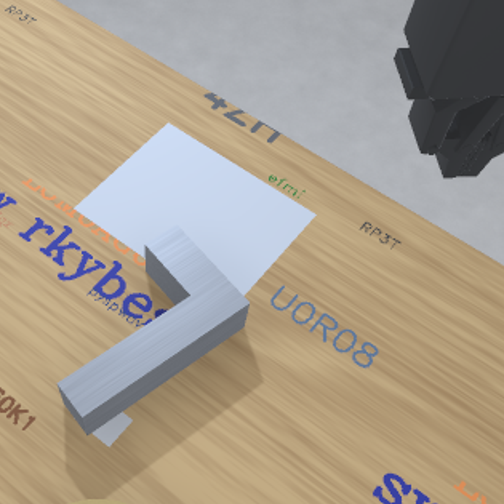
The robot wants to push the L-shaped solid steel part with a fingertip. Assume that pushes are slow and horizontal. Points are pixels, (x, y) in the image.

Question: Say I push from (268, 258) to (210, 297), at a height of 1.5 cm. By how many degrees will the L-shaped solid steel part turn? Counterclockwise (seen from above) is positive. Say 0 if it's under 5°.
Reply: 0
